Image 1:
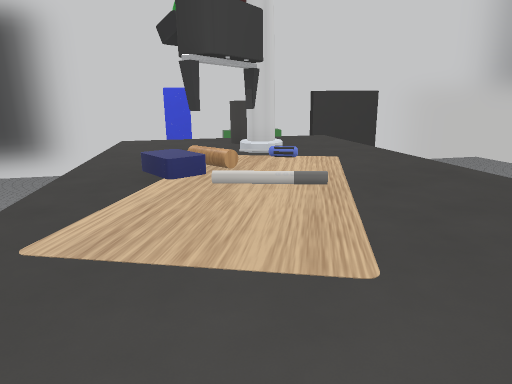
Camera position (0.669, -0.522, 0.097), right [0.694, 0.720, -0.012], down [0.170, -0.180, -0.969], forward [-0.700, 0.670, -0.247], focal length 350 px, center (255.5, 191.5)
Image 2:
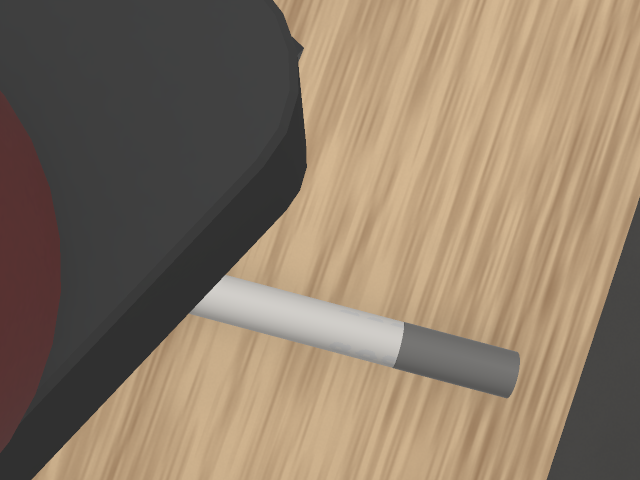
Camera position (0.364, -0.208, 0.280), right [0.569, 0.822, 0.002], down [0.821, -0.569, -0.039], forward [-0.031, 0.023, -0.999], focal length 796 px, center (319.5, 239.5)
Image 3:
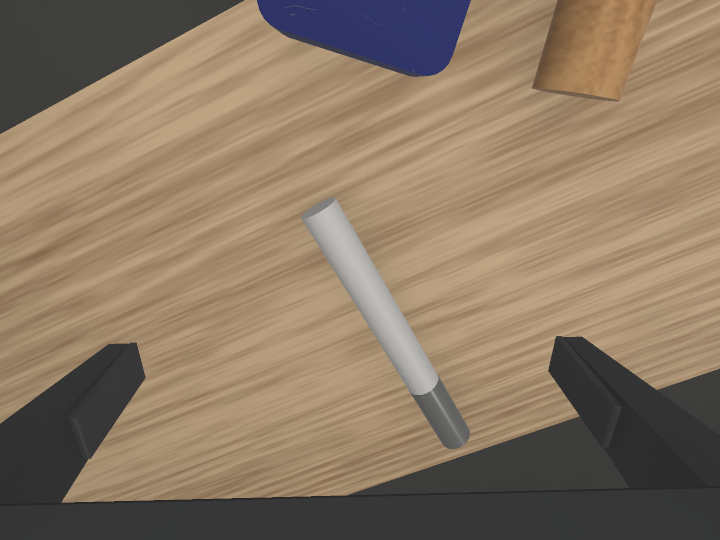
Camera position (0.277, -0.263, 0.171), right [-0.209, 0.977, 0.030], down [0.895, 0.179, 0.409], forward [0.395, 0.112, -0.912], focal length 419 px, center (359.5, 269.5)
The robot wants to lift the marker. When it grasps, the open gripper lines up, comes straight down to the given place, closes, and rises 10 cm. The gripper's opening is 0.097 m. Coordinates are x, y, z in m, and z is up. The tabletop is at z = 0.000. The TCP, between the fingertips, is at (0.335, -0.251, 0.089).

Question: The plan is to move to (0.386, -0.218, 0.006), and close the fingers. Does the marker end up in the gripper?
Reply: Yes
